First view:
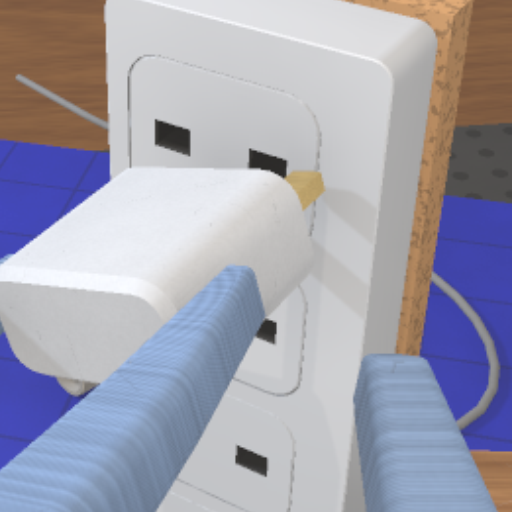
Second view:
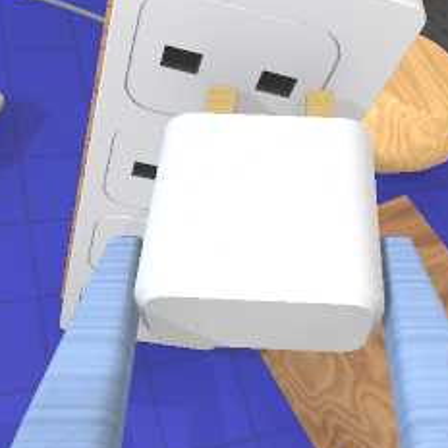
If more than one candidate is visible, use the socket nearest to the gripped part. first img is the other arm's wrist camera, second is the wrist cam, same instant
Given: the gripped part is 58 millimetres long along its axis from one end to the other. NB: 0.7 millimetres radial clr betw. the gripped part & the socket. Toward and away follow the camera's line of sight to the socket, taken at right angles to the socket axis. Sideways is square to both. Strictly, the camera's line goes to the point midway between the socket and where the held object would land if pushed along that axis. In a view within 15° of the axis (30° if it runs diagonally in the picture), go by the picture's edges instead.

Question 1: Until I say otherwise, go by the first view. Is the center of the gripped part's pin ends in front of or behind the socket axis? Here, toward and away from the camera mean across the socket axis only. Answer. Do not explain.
in front
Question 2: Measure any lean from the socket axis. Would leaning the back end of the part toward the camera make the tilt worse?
No
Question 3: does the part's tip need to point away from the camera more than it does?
yes
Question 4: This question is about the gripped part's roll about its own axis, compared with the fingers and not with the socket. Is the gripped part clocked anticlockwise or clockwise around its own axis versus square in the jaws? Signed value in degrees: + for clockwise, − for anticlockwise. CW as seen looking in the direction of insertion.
0
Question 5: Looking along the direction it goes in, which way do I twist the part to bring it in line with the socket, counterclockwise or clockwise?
Twist it 18° clockwise.
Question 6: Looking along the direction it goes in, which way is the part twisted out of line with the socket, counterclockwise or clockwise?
It's twisted 18° counterclockwise out of line.
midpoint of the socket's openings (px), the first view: (219, 152)
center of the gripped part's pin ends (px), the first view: (262, 178)
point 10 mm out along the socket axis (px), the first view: (192, 174)
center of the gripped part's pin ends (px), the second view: (271, 93)
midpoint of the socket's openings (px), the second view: (229, 72)
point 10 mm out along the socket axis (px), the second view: (228, 103)
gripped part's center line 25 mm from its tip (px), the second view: (266, 178)
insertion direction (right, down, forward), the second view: [0.00, -0.79, 0.61]
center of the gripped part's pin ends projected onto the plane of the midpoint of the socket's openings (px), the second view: (271, 90)
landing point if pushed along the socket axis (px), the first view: (264, 176)
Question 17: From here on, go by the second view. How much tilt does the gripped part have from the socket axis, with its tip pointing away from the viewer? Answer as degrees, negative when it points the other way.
-1
